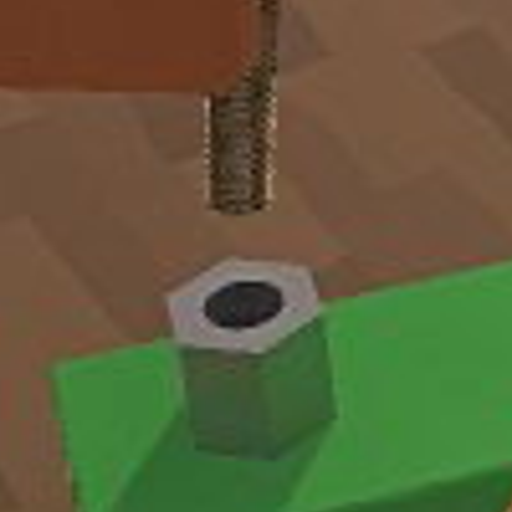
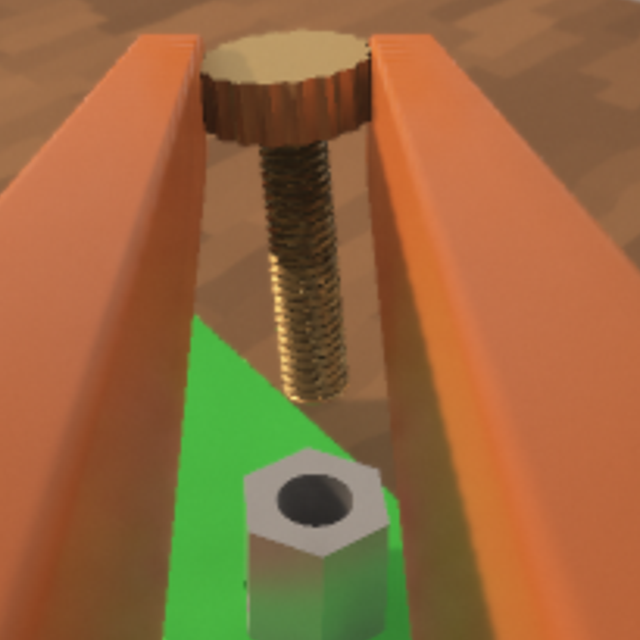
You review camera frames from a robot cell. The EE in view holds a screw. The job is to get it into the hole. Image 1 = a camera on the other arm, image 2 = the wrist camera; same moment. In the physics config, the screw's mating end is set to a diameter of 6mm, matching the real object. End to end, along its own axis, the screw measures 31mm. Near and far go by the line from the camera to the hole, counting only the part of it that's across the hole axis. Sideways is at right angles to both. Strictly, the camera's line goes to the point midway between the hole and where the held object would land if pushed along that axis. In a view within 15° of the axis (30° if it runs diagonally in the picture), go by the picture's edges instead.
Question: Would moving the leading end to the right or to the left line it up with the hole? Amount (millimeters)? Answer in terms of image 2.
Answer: 0.0 mm
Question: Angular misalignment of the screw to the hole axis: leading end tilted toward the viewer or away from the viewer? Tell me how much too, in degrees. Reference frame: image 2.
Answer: Toward, 6.1°
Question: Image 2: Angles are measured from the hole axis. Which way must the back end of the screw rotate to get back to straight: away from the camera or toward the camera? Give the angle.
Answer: Toward the camera, 6.1°
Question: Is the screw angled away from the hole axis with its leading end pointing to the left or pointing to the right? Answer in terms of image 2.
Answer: Right
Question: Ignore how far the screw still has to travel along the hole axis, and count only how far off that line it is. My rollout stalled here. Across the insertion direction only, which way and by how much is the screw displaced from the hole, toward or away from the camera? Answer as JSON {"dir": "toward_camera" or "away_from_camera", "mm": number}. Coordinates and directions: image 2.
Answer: {"dir": "away_from_camera", "mm": 0.9}
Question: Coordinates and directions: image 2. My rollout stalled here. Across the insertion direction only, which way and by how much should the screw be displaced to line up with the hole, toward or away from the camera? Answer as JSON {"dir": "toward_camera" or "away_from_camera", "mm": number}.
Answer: {"dir": "toward_camera", "mm": 0.9}
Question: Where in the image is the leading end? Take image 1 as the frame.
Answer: (237, 201)
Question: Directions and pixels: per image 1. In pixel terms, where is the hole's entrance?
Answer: (244, 304)
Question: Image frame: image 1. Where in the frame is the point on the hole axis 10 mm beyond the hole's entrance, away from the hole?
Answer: (231, 216)
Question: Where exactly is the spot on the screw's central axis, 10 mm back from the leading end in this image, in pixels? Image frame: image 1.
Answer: (240, 104)
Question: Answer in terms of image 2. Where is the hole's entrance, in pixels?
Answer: (315, 499)
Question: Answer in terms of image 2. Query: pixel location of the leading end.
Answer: (316, 387)
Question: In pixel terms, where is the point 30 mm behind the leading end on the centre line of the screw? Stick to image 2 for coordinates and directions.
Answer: (285, 63)
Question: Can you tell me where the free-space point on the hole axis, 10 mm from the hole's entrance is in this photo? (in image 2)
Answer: (315, 410)
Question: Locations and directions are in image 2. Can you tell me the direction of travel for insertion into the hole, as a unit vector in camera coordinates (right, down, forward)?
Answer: [0.00, 0.91, 0.42]
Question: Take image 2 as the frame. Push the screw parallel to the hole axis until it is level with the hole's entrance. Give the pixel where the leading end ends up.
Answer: (315, 493)
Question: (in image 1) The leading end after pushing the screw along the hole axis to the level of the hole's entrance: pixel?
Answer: (253, 306)
